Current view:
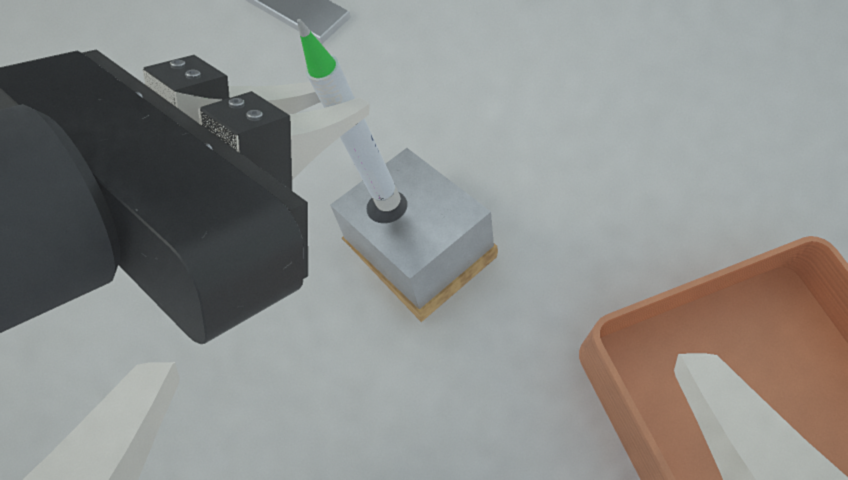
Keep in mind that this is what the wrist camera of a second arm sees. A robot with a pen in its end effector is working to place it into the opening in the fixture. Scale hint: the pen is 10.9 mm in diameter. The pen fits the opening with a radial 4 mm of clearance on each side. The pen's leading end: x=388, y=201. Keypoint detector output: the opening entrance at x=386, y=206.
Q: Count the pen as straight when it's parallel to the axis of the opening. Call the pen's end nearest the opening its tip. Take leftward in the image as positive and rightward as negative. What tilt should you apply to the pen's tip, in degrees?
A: 5.5°
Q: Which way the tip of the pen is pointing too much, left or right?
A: It points too much to the right.
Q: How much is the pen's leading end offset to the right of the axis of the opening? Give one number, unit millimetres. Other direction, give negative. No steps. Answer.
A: 1.4
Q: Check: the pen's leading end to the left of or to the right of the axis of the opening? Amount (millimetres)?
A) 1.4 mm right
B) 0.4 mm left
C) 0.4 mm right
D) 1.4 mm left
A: A
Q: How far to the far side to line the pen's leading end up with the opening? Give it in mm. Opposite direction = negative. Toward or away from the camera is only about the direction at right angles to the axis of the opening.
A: 5.9
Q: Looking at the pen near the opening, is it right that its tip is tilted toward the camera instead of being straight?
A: No
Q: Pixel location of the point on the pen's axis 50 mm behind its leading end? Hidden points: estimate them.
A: x=353, y=129
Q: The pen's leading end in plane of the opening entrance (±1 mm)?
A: No
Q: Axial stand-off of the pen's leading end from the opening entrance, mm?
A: 10.2 mm
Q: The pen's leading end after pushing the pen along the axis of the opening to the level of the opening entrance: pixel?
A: x=392, y=215
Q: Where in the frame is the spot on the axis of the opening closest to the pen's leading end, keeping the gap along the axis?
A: x=382, y=192
